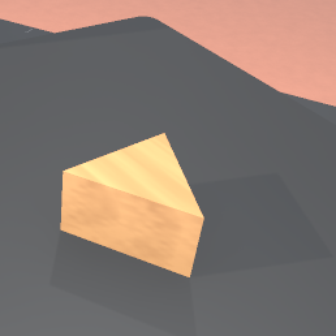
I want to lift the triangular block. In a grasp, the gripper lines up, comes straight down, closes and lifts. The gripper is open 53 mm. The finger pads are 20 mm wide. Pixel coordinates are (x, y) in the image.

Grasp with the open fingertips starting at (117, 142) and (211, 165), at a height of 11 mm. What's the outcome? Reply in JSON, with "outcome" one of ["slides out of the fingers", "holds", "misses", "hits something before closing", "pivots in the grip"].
{"outcome": "misses"}
